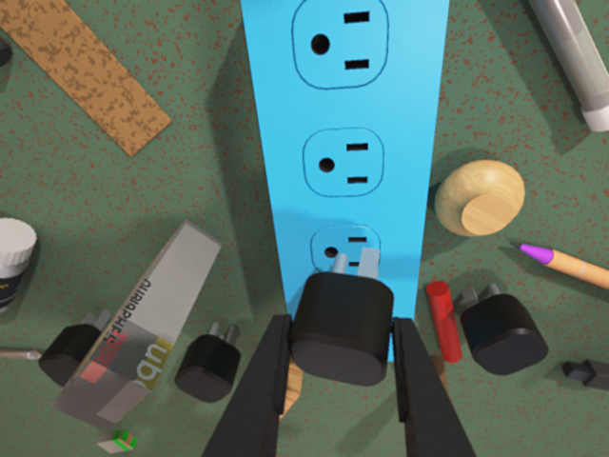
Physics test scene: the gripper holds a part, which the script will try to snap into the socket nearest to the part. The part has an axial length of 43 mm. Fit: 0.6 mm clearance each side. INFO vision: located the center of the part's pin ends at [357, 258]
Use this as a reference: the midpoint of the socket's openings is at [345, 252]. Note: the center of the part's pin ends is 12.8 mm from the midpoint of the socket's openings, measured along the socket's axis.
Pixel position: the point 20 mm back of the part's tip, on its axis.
[348, 302]
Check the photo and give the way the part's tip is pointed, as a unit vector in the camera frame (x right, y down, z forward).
[0.25, -0.70, 0.67]
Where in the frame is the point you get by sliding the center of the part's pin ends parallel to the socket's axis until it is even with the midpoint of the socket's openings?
[356, 239]
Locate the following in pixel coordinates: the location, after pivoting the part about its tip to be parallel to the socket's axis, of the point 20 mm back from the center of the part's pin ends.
[359, 295]
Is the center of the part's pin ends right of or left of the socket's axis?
Right
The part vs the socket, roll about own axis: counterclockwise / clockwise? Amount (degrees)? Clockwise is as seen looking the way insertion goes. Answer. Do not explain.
1° clockwise
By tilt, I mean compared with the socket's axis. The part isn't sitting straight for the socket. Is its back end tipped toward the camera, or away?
Away
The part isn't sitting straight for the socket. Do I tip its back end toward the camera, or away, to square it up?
Toward
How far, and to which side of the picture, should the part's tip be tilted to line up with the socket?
10° to the left
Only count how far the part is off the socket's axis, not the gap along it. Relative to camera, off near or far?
Near
